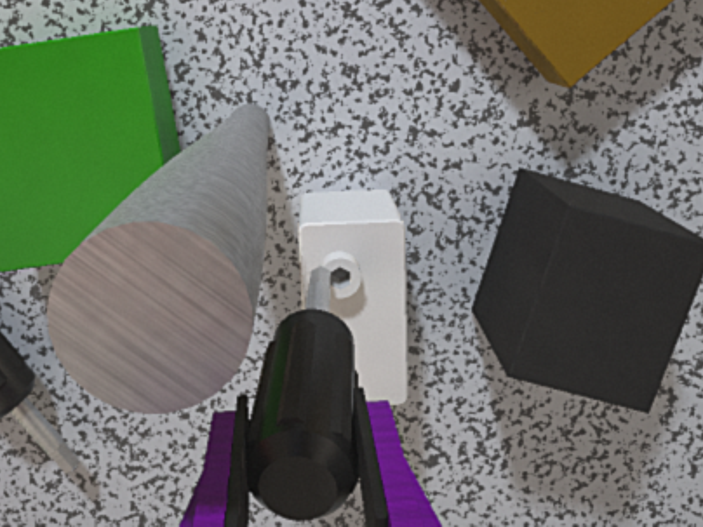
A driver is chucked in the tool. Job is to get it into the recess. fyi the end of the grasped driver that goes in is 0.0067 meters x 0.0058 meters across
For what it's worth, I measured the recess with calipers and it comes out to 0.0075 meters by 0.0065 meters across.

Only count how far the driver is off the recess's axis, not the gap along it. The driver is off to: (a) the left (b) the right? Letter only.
a
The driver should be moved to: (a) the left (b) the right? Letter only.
b
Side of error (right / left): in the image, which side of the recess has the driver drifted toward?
Left
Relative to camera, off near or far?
Near
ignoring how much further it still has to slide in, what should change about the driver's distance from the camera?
make it farther
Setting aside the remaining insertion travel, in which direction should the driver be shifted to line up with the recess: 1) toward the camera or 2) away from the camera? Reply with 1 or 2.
2
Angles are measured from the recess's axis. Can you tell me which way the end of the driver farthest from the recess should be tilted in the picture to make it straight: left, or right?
Right
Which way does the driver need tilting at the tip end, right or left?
Left
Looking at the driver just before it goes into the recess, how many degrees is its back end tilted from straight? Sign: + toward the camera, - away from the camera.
-5°
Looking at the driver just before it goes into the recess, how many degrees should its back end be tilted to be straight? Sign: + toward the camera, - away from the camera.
+5°
